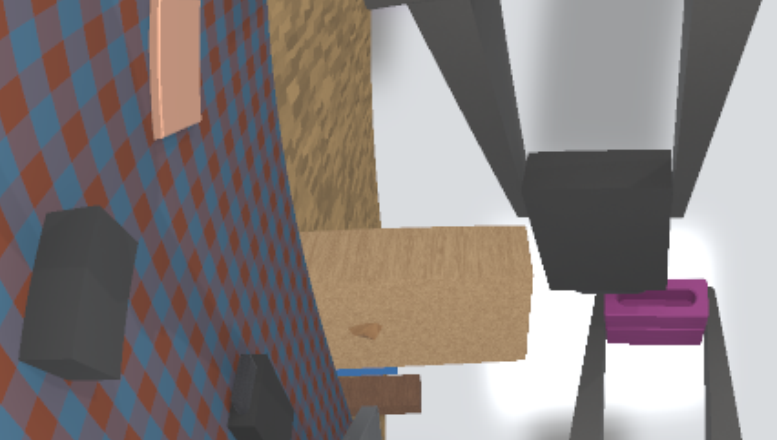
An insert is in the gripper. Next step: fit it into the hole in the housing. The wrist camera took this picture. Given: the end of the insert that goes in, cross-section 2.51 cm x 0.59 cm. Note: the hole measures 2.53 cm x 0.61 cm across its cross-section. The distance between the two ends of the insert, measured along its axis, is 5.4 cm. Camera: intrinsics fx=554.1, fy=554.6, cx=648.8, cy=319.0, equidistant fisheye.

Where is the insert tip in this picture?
(610, 286)
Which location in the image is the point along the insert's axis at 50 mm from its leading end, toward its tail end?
(598, 179)
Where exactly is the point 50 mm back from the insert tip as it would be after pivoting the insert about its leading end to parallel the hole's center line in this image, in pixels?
(603, 183)
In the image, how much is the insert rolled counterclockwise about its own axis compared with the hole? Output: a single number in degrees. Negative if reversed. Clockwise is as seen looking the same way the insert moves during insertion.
0
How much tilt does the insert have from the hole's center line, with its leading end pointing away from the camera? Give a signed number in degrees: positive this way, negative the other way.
-1
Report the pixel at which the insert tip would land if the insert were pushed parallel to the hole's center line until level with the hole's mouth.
(610, 289)
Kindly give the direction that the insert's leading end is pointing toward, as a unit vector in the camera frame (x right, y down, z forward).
[0.00, 0.47, 0.88]
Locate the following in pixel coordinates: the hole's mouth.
(656, 296)
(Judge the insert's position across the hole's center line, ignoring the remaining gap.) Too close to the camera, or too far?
Too far.
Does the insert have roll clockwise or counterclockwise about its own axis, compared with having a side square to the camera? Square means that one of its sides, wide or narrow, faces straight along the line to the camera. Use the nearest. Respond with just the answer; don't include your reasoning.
clockwise
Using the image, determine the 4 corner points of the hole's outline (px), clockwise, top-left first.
(617, 287), (695, 288), (695, 305), (617, 303)
